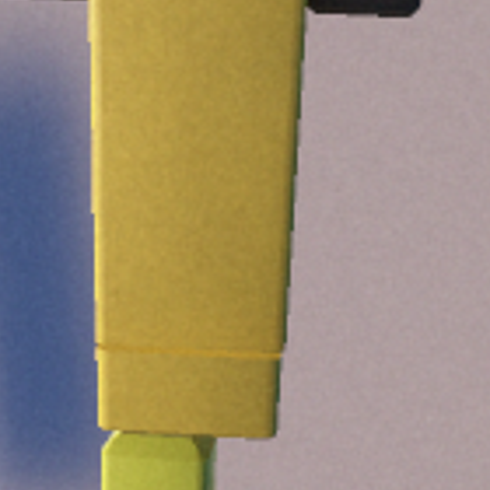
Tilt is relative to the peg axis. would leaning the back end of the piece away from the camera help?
yes
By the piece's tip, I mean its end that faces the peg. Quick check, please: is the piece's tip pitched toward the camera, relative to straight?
No
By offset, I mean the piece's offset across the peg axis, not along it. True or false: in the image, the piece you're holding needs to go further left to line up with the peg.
True
